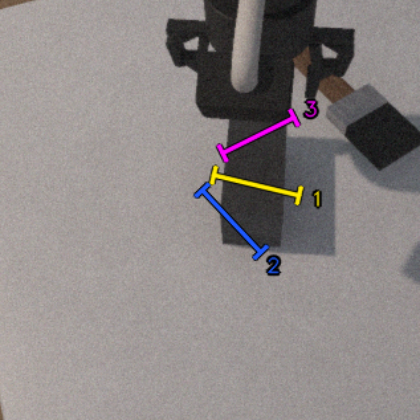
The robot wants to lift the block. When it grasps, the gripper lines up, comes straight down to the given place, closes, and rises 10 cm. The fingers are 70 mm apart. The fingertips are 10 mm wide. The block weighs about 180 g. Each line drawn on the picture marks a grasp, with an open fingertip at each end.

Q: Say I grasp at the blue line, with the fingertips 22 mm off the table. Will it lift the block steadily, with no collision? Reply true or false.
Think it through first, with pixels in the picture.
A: Open fingertips: [202, 190] and [260, 252]
Way in: clear.
The fingers overlap it by 25 mm from their tips.
They meet a corner or a slope.
That's too steep for friction to hold.
Answer: false
